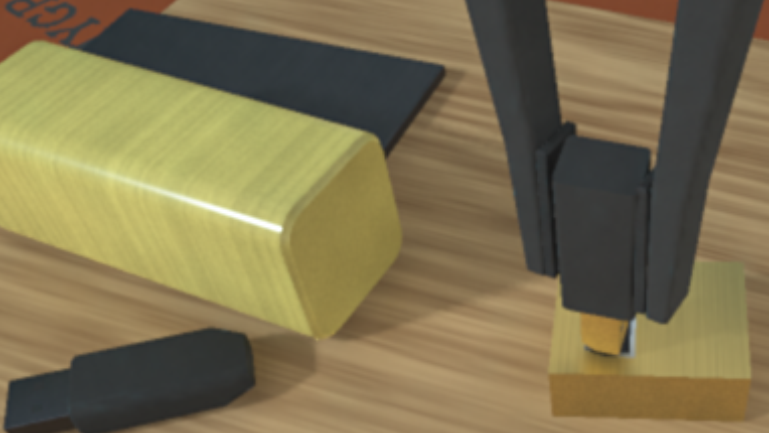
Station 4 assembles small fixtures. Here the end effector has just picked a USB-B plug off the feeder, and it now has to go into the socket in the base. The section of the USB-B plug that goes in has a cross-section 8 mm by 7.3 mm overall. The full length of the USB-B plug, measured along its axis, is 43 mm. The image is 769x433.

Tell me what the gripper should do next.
Swing the USB-B plug's top 6° farther from the camera, pivoting on its tip. Twist it 11° counterclockwise, as seen from its top. Move the USB-B plug 0.001 m right and 0.001 m farther from the camera. Then push it straight in.

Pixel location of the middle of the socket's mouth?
[610, 336]

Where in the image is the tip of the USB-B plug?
[604, 334]

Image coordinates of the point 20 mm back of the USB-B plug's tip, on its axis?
[603, 265]

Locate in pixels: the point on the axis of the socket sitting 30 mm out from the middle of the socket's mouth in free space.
[609, 214]

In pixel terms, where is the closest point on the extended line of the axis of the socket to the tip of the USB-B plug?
[610, 329]

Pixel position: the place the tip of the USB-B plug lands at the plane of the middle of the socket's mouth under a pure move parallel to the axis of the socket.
[604, 341]

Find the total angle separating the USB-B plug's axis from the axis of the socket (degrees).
6
